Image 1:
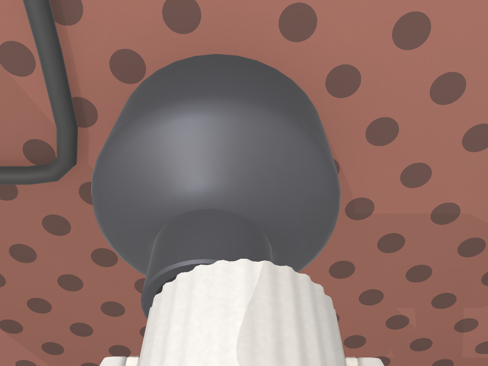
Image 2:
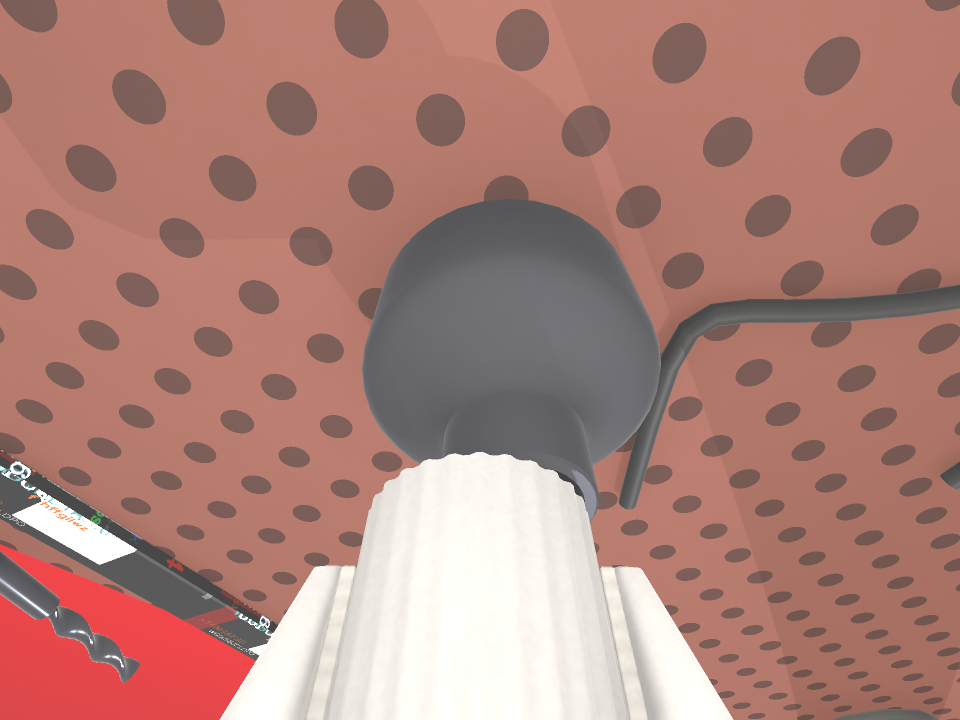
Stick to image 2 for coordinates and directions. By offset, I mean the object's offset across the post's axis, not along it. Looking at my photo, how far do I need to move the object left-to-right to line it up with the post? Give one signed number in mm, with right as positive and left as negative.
+6 mm

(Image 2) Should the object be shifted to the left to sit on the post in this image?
No

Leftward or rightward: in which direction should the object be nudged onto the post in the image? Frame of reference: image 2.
Rightward
